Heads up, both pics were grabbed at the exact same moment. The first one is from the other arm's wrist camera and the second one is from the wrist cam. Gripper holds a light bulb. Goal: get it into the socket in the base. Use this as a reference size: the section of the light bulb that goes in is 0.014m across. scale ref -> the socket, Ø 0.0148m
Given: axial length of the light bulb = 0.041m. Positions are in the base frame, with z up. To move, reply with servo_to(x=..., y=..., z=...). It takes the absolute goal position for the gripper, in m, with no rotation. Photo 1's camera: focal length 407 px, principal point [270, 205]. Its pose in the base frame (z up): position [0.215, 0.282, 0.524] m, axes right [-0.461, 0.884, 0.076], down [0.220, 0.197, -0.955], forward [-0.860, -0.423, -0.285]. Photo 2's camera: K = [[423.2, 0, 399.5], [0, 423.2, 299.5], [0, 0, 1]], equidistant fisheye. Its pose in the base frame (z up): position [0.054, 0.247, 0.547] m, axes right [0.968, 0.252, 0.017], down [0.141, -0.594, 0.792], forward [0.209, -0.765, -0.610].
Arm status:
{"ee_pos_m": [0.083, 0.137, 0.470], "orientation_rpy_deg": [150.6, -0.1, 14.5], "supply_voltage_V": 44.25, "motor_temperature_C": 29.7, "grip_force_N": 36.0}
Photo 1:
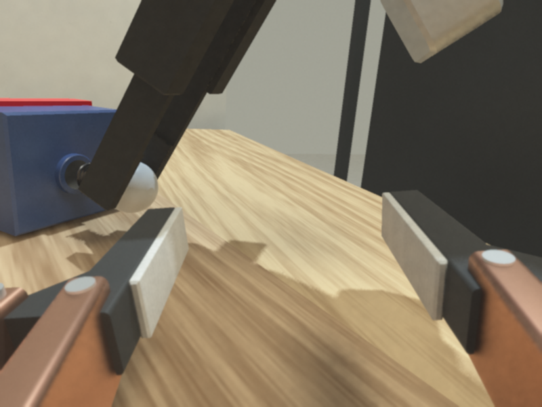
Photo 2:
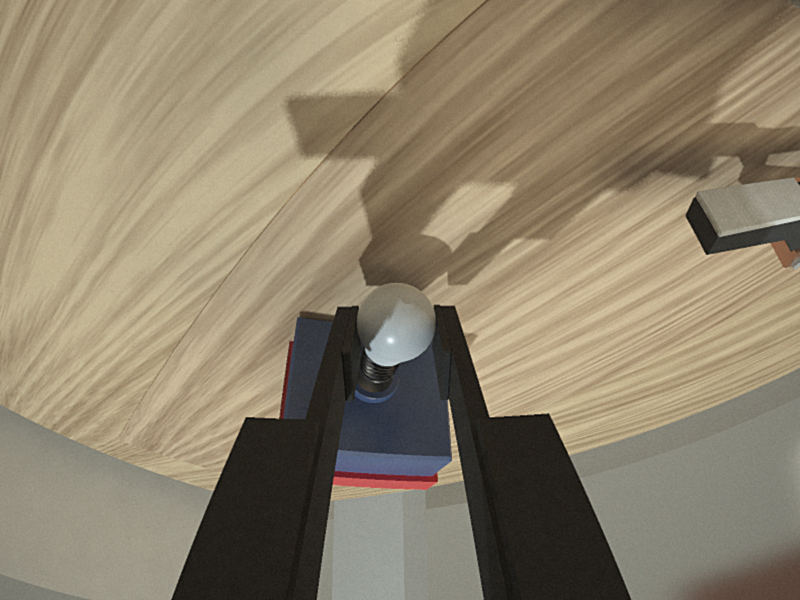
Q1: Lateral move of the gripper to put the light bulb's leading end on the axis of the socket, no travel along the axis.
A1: servo_to(x=0.083, y=0.137, z=0.470)
